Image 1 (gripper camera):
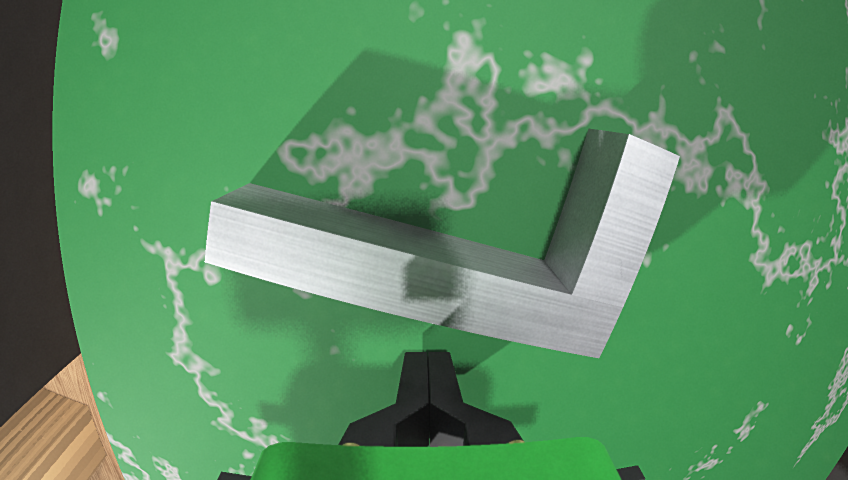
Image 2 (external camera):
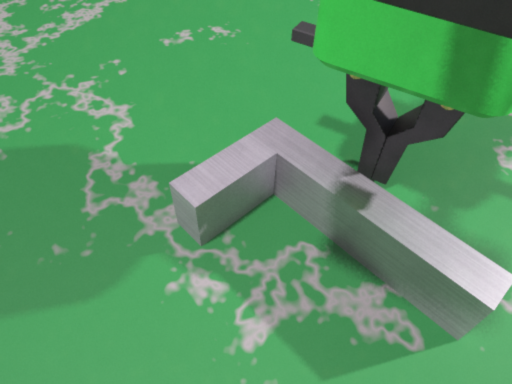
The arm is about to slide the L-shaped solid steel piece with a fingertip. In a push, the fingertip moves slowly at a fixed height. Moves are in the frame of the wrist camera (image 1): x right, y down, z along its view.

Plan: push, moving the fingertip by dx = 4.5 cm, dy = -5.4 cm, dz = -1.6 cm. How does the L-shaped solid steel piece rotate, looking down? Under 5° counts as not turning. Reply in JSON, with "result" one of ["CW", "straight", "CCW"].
{"result": "CCW"}
